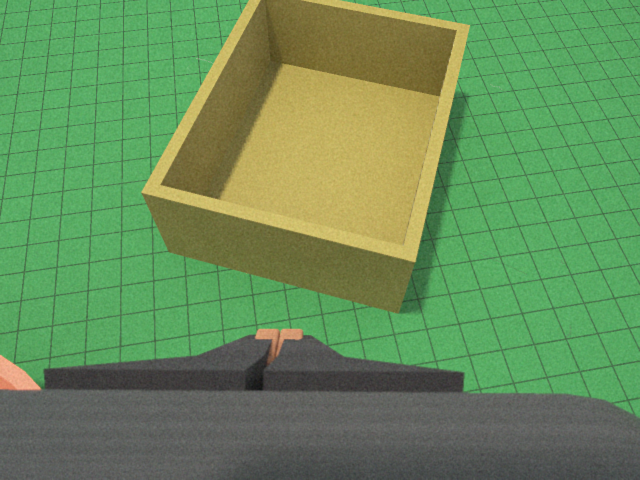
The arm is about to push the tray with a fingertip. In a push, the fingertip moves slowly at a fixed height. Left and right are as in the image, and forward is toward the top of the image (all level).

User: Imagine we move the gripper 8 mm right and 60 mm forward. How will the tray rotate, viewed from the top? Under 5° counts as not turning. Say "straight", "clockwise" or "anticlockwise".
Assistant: straight
